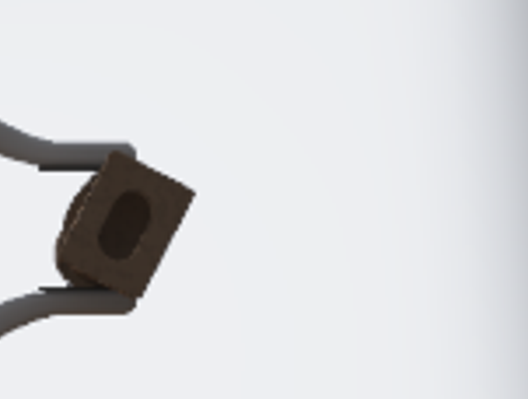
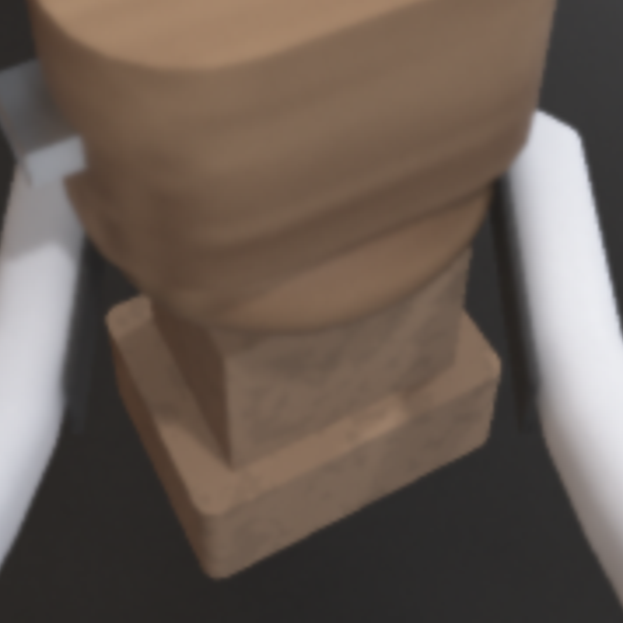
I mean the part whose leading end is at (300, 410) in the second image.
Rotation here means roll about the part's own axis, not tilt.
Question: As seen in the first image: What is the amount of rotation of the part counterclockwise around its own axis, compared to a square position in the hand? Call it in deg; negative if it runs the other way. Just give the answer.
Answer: -28
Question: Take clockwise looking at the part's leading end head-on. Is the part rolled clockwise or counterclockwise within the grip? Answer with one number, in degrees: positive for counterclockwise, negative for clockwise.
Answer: -28
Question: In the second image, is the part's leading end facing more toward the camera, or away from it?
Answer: Away
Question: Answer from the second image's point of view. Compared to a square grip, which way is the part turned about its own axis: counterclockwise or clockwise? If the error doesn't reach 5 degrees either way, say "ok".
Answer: Counterclockwise
